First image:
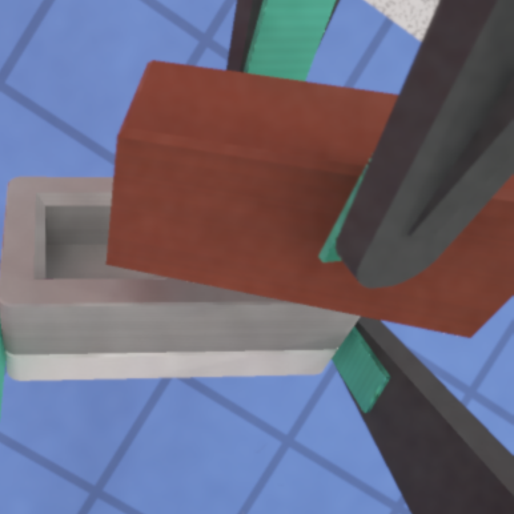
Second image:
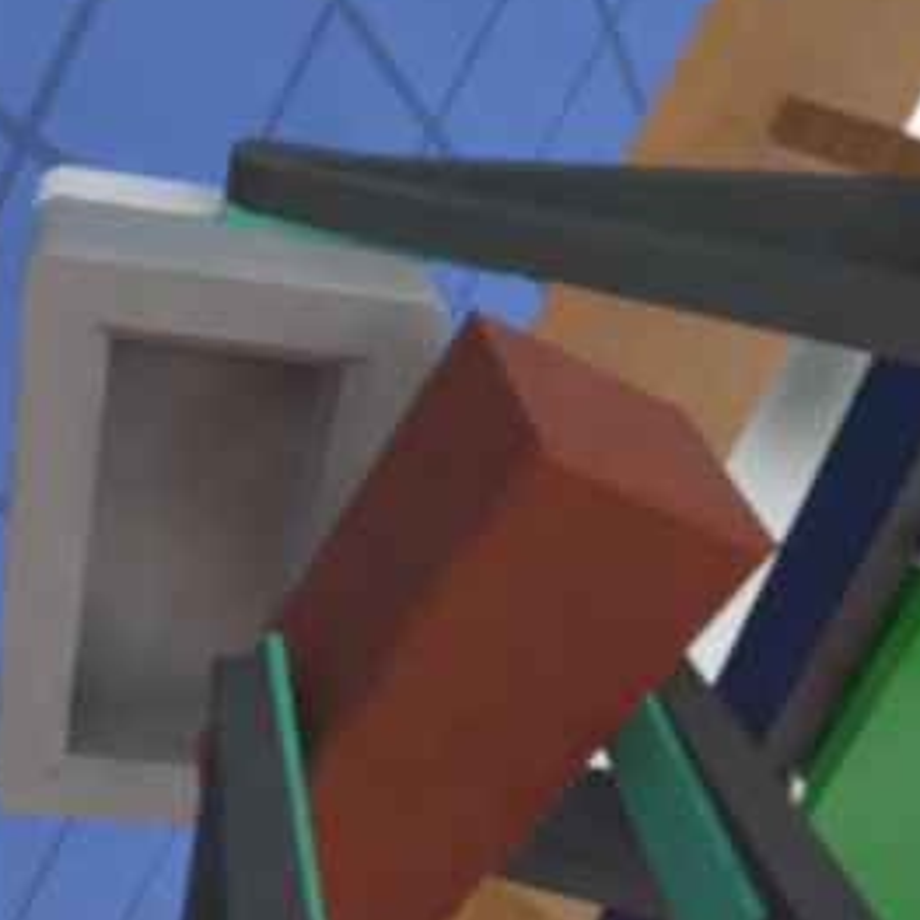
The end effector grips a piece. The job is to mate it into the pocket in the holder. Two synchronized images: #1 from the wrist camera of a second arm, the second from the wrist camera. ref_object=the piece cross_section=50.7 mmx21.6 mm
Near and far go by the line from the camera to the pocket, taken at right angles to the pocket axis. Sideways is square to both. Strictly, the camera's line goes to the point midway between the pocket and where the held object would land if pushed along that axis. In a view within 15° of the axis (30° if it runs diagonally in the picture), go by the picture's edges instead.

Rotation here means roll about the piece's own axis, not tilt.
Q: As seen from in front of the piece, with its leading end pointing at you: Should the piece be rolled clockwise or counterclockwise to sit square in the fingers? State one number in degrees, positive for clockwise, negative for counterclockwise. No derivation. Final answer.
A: 25

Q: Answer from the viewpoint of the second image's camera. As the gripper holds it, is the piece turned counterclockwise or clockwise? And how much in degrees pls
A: clockwise, 25°

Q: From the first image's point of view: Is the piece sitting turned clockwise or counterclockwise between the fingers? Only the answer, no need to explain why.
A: clockwise
